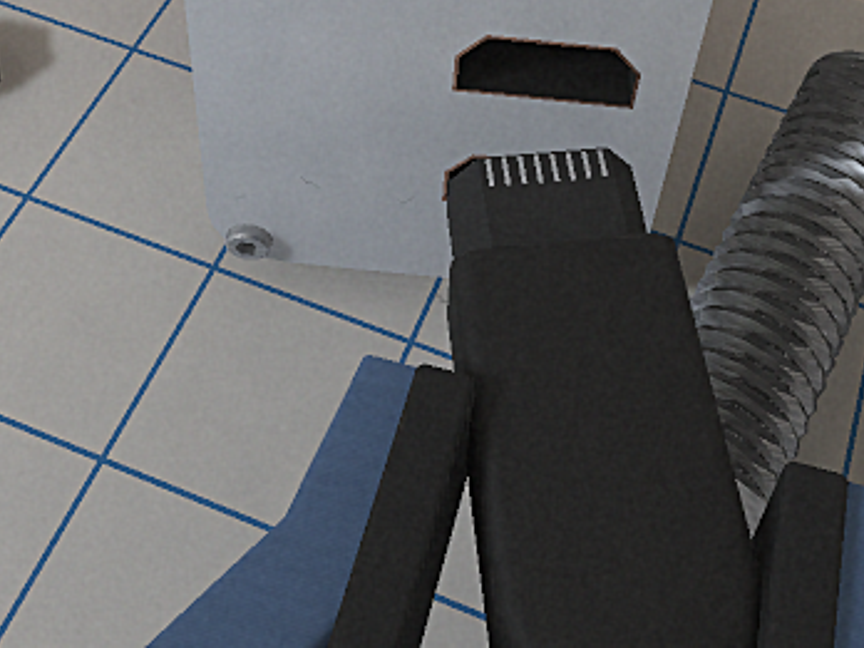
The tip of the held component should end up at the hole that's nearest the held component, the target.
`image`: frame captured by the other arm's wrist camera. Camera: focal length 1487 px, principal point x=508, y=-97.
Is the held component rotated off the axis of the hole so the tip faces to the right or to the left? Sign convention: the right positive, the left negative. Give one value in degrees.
-12

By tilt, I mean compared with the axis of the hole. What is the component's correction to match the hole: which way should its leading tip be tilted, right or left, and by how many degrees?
Right, 12 degrees

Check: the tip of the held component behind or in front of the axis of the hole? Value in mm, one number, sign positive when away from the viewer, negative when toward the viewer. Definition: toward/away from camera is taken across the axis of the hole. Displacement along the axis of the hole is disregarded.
+2

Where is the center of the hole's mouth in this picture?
x=547, y=71

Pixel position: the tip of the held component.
x=539, y=177

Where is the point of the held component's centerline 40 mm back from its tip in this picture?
x=608, y=535

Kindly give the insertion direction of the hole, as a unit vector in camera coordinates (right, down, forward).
[0.06, -0.70, 0.71]

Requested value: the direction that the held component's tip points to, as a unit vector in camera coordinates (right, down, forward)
[-0.14, -0.70, 0.70]

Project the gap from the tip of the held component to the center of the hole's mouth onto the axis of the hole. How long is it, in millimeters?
14 mm

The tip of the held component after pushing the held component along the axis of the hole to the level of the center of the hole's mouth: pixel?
x=545, y=81

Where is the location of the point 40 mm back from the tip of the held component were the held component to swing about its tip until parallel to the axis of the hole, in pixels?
x=519, y=538

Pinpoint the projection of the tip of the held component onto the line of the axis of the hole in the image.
x=541, y=167
